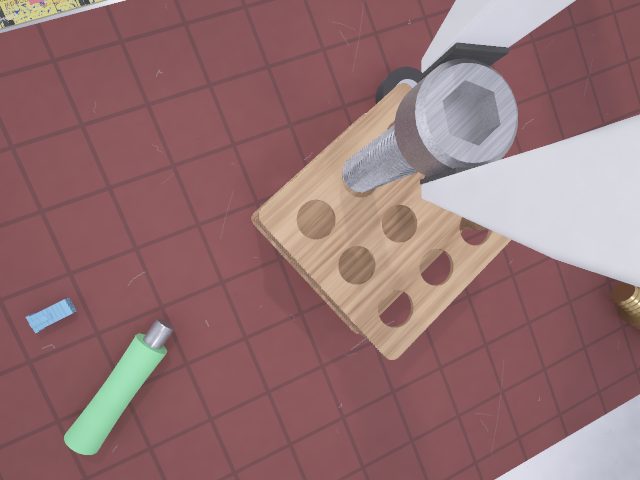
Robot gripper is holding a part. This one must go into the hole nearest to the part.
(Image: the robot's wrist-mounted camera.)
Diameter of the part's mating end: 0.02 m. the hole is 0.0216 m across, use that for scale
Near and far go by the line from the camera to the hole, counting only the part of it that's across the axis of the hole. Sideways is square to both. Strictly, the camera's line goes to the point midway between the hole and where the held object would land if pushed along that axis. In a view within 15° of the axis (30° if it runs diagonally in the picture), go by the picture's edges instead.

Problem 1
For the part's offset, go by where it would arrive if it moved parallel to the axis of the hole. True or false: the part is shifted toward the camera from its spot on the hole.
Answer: True

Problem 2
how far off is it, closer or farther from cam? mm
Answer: closer, 4 mm

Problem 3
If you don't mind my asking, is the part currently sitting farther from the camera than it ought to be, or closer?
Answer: closer

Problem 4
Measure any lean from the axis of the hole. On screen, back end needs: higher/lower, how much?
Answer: Lower, 2°

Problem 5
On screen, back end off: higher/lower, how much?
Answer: Higher, 2°

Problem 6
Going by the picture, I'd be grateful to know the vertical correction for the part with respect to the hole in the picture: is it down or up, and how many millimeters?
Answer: Down, 2 mm

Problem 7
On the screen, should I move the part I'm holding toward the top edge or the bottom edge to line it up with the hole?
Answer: bottom

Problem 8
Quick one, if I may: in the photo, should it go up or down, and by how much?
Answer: Down, 2 mm
